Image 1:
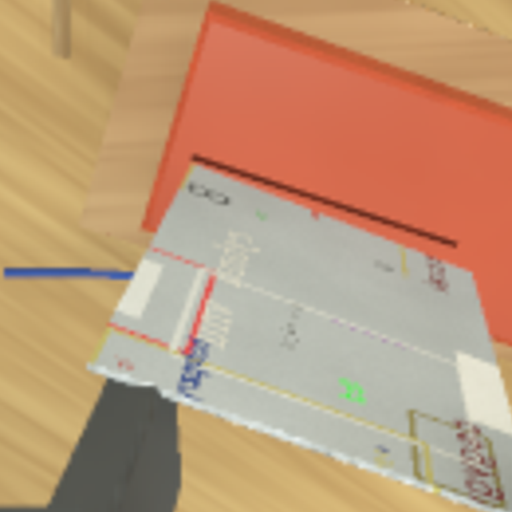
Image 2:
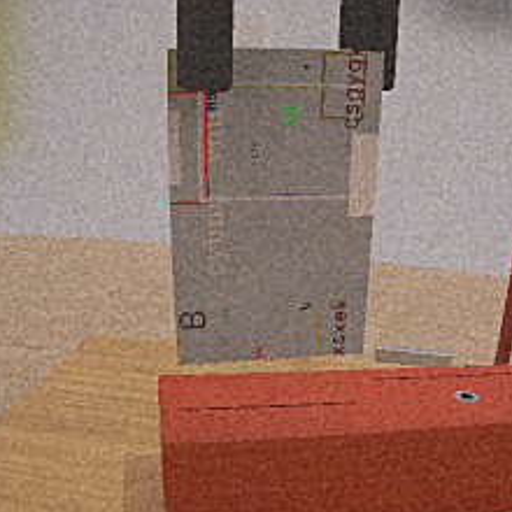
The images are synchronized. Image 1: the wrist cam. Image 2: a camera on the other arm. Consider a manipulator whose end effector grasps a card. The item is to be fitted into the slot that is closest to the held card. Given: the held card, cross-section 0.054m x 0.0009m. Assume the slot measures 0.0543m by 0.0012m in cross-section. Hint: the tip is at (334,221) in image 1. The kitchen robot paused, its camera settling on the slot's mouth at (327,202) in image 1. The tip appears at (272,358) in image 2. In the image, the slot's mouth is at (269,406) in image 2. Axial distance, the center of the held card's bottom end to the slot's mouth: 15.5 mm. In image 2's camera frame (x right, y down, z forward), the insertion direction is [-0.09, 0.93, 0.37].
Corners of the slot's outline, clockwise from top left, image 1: (198,155), (453,240), (451,246), (196,162)
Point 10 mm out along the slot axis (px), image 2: (271,375)
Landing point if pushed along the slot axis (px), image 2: (269,406)
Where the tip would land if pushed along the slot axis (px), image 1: (327,202)

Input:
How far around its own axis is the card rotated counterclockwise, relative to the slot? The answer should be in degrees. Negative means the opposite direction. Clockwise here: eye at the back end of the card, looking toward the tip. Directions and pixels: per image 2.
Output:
-2

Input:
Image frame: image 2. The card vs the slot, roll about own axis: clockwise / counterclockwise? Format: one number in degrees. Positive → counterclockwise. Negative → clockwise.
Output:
-2

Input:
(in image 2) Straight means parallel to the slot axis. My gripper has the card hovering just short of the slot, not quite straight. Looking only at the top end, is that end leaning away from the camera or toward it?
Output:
Toward the camera.

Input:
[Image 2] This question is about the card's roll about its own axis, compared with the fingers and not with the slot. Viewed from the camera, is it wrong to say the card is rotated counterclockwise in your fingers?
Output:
Yes

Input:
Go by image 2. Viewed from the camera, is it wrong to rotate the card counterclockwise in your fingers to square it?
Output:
No

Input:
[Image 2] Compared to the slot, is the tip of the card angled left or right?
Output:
Right.

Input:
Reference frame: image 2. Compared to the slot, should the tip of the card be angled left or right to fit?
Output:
Left.

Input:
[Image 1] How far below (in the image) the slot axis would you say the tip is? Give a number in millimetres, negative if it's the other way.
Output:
0.0
